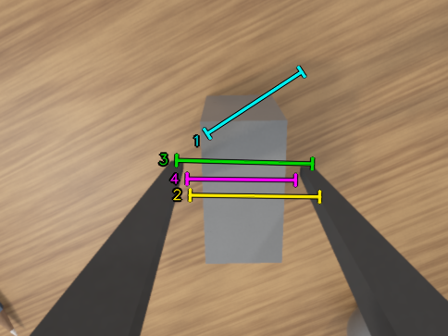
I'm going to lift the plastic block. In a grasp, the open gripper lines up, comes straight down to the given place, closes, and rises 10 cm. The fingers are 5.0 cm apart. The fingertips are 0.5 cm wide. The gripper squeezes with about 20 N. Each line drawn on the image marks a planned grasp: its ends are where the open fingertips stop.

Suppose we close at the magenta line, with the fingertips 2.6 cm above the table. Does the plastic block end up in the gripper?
Yes
